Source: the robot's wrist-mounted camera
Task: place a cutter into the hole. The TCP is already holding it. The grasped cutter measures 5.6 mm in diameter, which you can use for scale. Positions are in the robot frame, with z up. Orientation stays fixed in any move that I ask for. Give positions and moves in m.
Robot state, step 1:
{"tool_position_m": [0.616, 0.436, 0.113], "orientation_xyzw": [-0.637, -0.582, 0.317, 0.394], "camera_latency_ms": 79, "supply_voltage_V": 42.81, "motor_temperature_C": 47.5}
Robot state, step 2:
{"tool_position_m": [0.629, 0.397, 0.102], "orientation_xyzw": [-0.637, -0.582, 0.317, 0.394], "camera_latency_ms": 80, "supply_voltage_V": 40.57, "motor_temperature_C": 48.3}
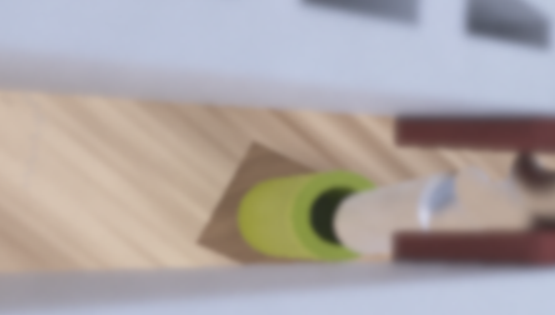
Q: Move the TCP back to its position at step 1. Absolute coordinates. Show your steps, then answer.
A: Now at [0.629, 0.397, 0.102]
Move by [-0.013, 0.039, 0.011]
x: 0.629 - 0.013 = 0.616
y: 0.397 + 0.039 = 0.436
z: 0.102 + 0.011 = 0.113
So: [0.616, 0.436, 0.113]
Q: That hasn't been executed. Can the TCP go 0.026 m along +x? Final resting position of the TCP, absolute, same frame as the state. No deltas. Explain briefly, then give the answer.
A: Now at [0.629, 0.397, 0.102]
Move by [0.026, 0.000, 0.000]
x: 0.629 + 0.026 = 0.655
y: 0.397 + 0.000 = 0.397
z: 0.102 + 0.000 = 0.102
So: [0.655, 0.397, 0.102]
